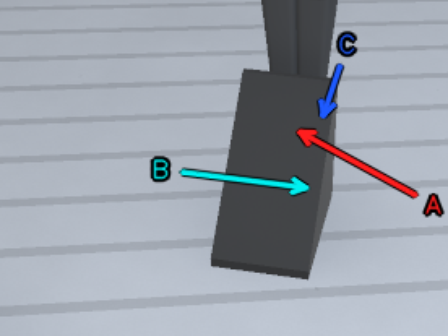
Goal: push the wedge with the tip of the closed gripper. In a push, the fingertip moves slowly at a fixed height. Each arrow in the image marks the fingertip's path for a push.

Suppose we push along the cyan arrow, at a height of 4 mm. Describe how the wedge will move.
It slides, and turns clockwise by about 50° (seen from above).
